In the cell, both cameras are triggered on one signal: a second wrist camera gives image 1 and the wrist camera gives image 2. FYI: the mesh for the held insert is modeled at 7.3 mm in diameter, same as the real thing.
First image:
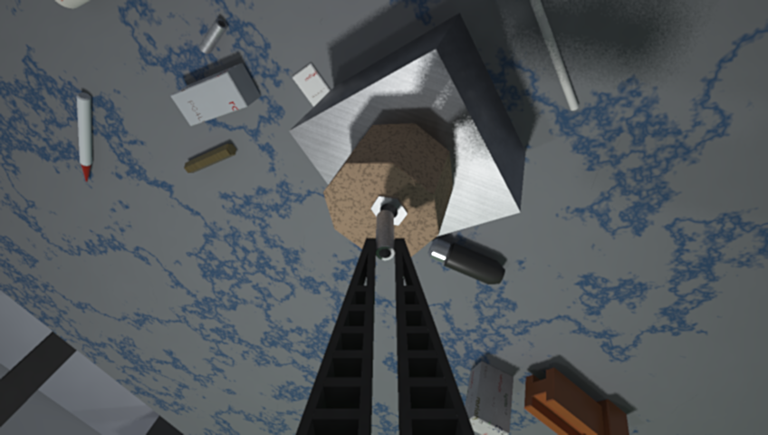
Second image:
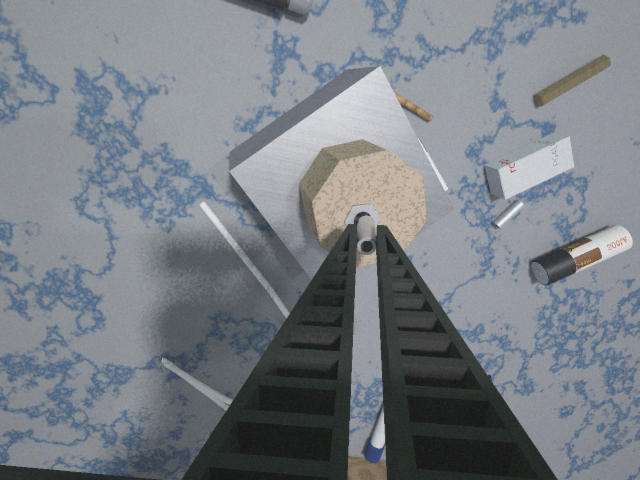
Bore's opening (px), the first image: [388, 211]
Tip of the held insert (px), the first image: [385, 217]
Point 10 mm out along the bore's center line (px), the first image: [381, 225]
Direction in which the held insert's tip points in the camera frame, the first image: [0.00, -0.59, 0.81]
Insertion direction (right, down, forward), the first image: [0.29, -0.61, 0.74]
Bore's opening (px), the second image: [362, 220]
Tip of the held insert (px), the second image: [366, 223]
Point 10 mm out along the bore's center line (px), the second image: [369, 228]
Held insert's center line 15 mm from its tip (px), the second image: [366, 237]
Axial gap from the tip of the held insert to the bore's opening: 4.4 mm
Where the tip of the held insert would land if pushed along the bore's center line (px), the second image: [363, 220]
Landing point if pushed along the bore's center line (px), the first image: [388, 211]

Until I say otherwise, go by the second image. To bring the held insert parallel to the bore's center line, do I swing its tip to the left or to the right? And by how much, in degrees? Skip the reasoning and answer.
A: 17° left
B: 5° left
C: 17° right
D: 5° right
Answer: A

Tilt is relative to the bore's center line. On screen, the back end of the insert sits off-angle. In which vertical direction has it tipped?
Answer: Down

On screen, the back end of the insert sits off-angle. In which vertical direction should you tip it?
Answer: Up
